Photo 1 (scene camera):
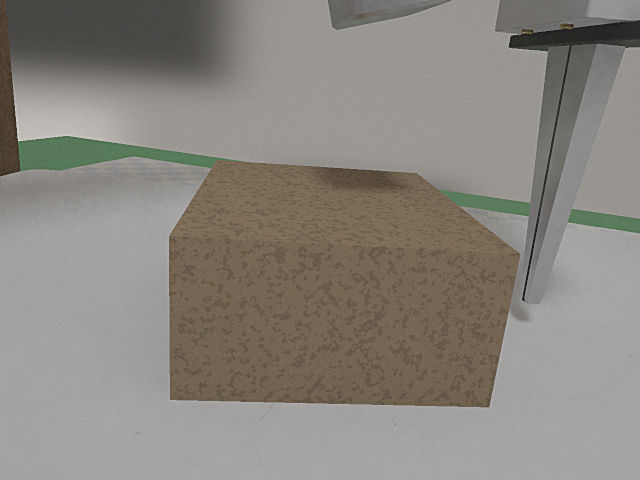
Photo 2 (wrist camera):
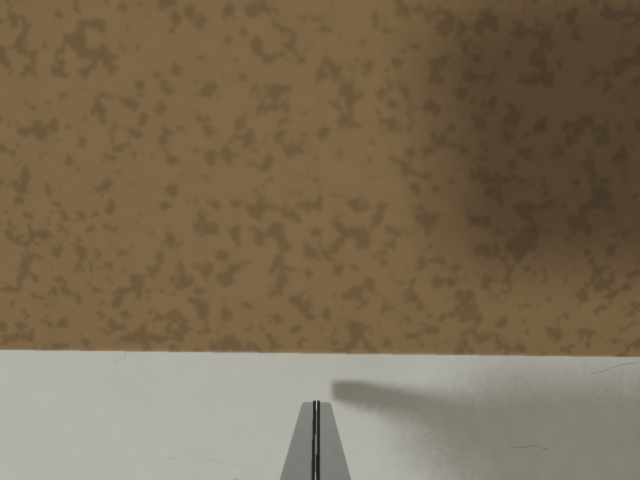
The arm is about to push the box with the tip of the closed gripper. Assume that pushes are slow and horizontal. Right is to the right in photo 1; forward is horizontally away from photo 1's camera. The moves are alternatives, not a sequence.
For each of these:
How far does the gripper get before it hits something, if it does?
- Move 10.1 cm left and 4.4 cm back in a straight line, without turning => About 4.3 cm
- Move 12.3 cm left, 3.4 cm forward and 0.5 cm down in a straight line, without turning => About 4.3 cm
